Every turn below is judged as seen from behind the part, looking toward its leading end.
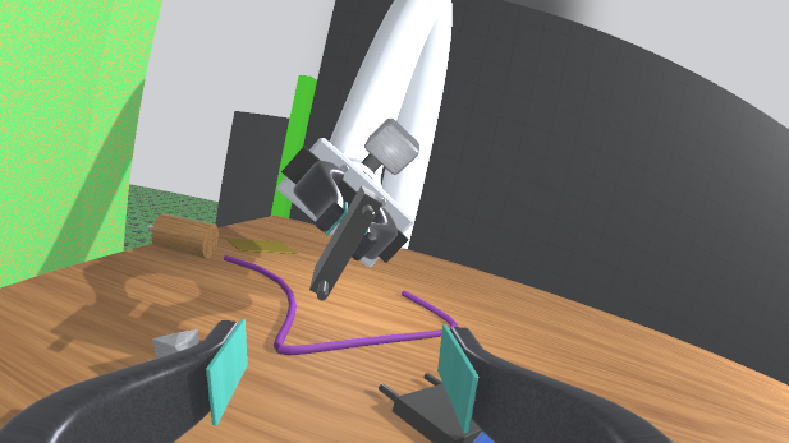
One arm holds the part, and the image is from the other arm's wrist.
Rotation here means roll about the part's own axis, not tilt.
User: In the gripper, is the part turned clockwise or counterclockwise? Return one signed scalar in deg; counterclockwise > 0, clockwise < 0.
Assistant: -13
